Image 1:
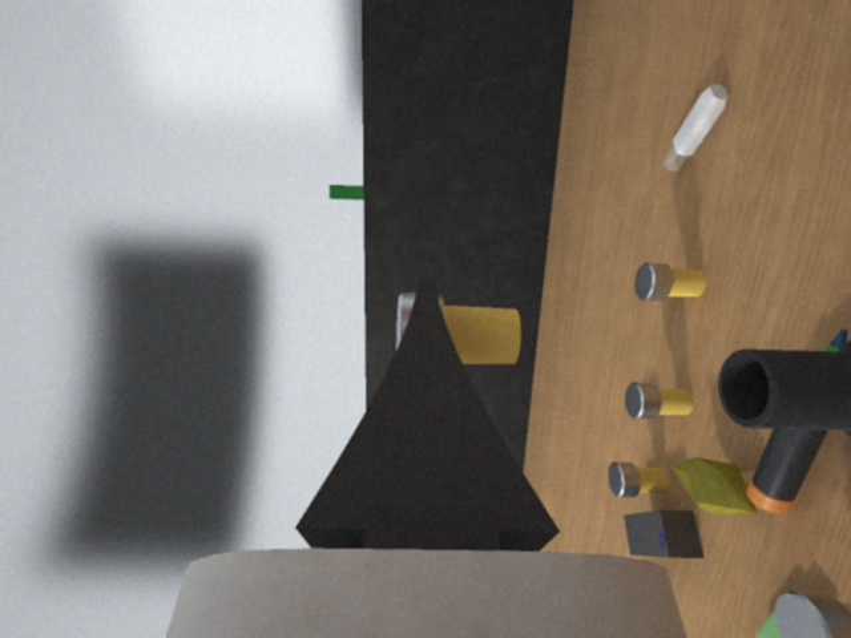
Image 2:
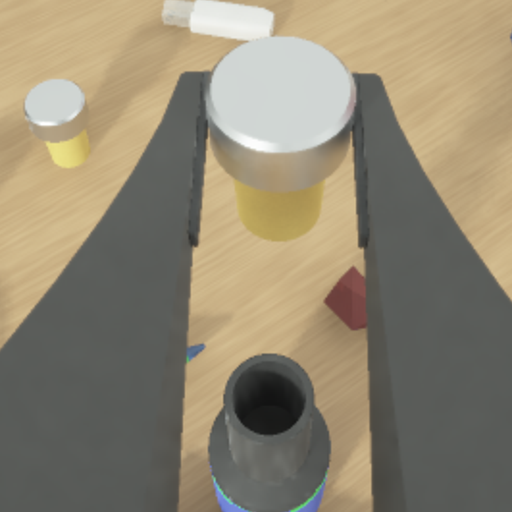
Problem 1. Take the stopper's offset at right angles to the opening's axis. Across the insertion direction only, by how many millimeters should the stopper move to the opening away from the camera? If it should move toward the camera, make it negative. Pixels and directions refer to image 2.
-16 mm

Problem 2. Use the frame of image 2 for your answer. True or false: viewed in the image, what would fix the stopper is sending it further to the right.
False

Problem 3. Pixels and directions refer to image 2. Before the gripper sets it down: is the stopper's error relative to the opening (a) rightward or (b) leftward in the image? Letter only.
a

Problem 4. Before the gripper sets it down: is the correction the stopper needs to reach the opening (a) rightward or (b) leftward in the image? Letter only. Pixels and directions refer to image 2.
b
